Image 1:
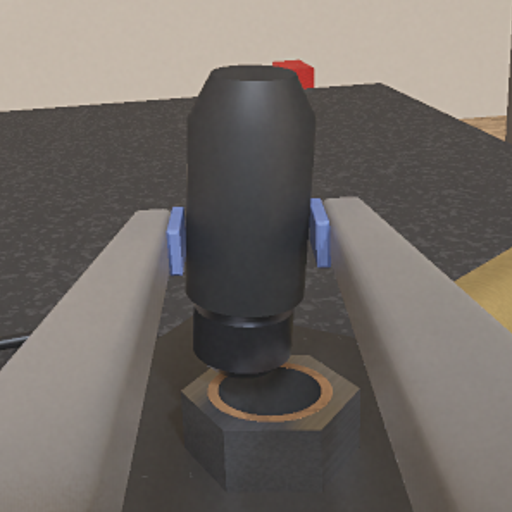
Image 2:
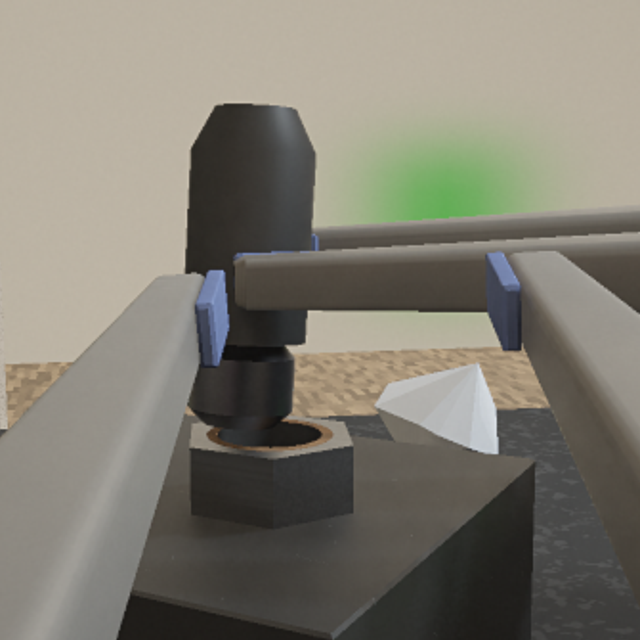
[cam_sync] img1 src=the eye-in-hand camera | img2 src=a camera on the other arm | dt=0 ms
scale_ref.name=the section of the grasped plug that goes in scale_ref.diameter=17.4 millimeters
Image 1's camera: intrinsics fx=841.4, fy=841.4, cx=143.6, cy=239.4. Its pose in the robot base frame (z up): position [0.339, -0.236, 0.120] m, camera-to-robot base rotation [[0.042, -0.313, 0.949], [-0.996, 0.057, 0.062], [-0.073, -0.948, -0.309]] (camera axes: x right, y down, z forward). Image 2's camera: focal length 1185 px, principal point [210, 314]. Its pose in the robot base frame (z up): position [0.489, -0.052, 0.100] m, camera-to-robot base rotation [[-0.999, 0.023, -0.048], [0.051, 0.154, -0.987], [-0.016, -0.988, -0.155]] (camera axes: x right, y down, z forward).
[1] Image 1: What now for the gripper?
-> Tilt the grasped plug's rear end 4 degrees left and 4 degrees to the far side, pivoting on its bottom. Shift the grasped plug 4.7 mm right and 5.2 mm to the near side. Then slide it straight in.
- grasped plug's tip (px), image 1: [241, 360]
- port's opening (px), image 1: [269, 389]
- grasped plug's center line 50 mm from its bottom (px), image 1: [252, 81]
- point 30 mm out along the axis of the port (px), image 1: [264, 224]
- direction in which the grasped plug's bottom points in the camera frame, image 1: [0.01, 0.93, 0.38]
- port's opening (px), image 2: [269, 434]
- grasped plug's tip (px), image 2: [239, 423]
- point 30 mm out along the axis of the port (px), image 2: [268, 257]
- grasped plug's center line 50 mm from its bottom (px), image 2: [255, 117]
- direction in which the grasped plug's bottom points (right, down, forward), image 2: [-0.05, 1.00, 0.08]
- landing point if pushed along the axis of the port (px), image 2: [239, 441]
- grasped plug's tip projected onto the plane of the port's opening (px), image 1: [242, 376]
